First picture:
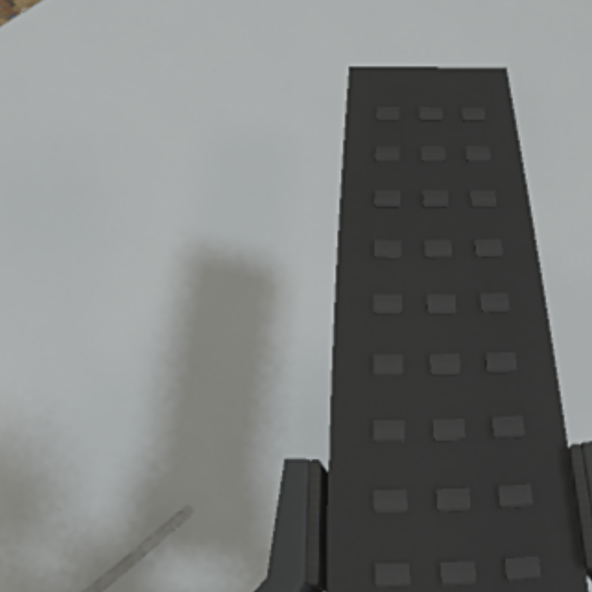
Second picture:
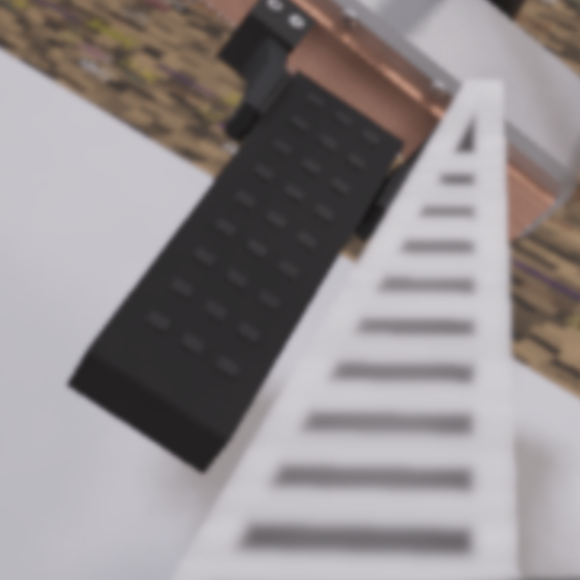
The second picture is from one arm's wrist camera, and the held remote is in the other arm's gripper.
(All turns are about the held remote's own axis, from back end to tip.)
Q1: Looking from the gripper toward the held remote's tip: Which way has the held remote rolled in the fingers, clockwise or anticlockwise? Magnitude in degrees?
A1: 6° clockwise
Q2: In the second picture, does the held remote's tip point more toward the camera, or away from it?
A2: toward
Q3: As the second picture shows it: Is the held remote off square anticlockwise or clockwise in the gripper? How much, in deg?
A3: 6° anticlockwise
